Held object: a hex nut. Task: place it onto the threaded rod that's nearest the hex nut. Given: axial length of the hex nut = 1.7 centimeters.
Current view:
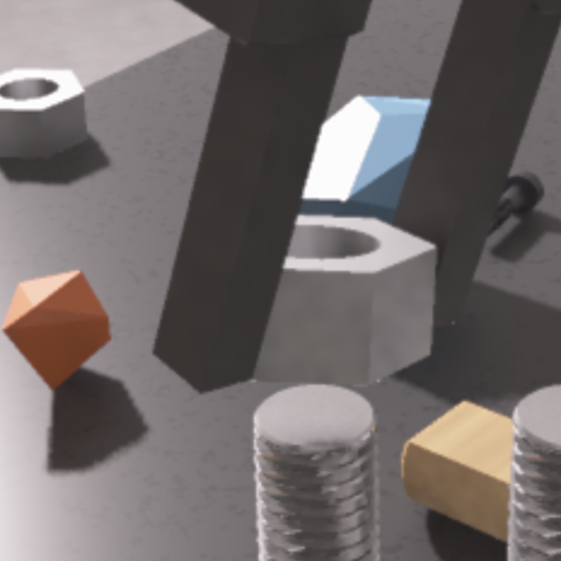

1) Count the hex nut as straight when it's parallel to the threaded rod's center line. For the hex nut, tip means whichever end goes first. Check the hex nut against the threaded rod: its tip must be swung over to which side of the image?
Right
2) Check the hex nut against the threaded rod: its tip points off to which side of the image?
Left
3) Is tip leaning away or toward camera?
toward
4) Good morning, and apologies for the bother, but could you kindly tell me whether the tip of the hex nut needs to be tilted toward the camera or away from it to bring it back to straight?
Away
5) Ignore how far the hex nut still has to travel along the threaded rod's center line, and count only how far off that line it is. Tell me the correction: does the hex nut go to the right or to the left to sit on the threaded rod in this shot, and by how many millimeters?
To the right, 1 millimeter
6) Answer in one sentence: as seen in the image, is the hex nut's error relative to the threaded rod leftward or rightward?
Its error is leftward.
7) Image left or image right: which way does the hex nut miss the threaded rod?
Image left
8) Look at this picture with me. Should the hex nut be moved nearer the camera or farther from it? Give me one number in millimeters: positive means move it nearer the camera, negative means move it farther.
-4 mm
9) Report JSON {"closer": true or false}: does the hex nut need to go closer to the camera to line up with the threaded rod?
{"closer": false}
